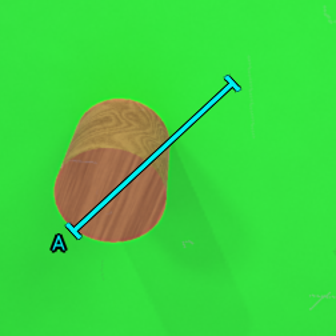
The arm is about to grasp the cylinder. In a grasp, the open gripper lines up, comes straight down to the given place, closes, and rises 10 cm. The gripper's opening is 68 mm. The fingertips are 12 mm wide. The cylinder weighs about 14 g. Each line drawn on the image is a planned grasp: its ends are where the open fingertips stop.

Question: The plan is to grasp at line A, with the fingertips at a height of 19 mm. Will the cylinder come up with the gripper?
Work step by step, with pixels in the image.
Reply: Open fingertips: (73, 231) and (232, 83)
Way in: clear.
The fingers overlap it by 14 mm from their tips.
Width at the pads: 30 mm
Once gripped, the pads press on it head-on.
Weight: about 14 g
Center of mass: (117, 167), 5 mm horizontally from the middle of where it's gripped
The pads can hold that.
Answer: Yes
